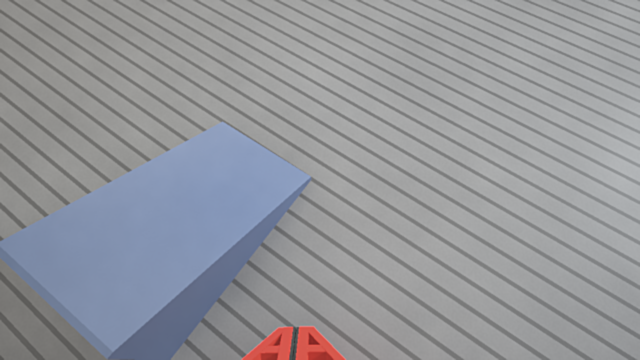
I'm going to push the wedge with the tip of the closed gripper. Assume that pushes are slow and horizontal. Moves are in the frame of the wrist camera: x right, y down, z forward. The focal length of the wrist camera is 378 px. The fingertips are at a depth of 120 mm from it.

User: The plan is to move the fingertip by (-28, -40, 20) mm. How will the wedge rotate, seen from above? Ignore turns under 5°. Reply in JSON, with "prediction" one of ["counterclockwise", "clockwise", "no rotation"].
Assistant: {"prediction": "counterclockwise"}
